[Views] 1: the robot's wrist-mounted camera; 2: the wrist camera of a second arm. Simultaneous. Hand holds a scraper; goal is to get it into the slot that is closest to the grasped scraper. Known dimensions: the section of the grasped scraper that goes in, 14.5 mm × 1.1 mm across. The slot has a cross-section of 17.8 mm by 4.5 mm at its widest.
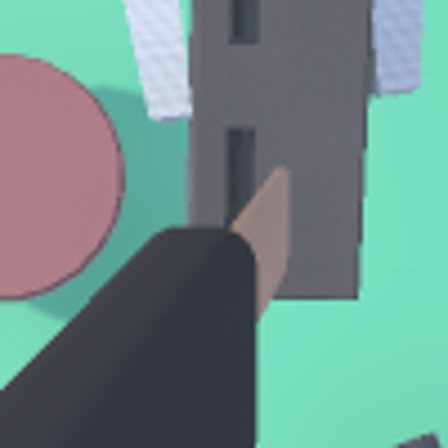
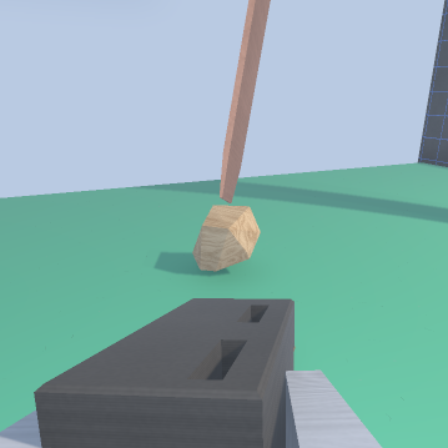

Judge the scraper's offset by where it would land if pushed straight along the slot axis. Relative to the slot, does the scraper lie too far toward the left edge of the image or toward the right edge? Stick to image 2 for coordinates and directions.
It lies too far toward the left edge.

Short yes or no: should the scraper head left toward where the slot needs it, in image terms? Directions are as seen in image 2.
No

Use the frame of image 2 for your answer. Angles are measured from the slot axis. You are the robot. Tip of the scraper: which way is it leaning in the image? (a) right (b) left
b

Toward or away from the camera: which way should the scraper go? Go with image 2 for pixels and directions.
Toward the camera

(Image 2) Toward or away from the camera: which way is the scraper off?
Away from the camera

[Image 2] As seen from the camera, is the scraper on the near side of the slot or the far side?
far
